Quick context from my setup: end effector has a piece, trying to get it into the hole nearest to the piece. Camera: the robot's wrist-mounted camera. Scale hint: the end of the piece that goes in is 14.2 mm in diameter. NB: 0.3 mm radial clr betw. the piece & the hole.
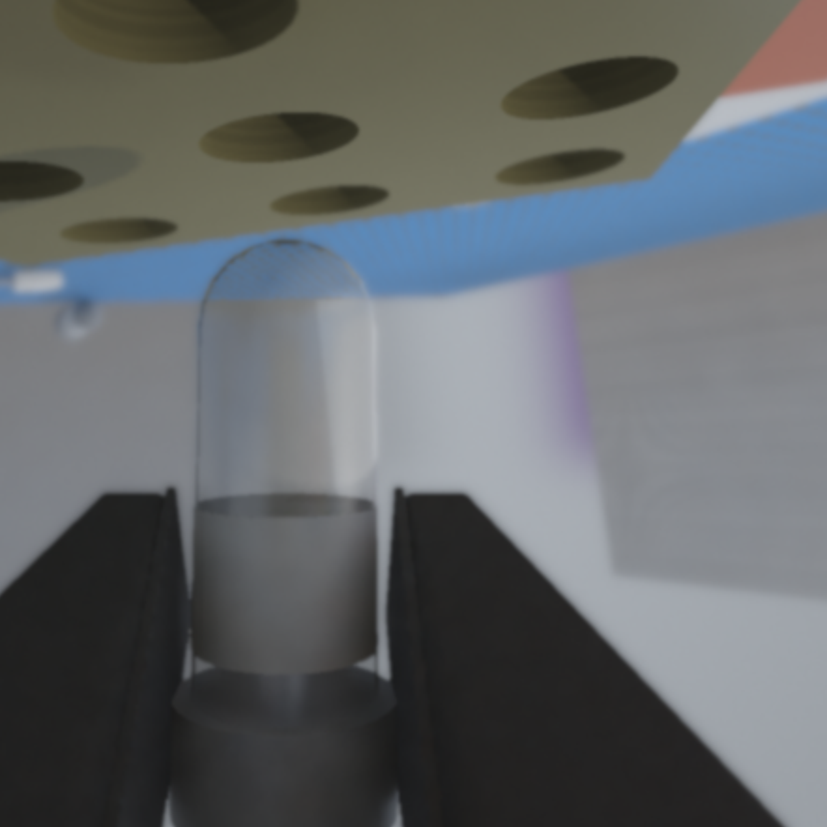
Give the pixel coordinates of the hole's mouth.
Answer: (279, 139)
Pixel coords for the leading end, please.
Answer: (286, 241)
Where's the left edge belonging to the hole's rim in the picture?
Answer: (199, 147)
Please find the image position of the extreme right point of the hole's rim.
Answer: (359, 131)
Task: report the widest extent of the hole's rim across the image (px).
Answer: 161
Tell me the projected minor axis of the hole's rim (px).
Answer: 49
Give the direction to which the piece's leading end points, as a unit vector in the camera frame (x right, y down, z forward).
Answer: [0.00, -0.99, 0.13]
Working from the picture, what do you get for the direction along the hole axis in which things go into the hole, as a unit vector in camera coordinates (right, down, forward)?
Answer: [-0.10, -0.98, 0.15]
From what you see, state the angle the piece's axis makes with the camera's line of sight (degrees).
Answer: 80
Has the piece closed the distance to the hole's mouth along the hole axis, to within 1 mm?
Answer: No
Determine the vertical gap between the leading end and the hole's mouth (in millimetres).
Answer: 10.9
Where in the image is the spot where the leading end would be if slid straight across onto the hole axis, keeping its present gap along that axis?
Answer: (291, 256)
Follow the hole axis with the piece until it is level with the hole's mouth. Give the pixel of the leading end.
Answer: (273, 111)
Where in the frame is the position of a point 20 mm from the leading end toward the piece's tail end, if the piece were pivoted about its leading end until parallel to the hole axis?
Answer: (312, 495)
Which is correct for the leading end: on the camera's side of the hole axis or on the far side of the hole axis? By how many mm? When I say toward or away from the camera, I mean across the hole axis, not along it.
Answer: 7.7 mm to the camera's side
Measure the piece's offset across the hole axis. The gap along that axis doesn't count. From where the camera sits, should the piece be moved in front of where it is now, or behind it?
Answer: behind
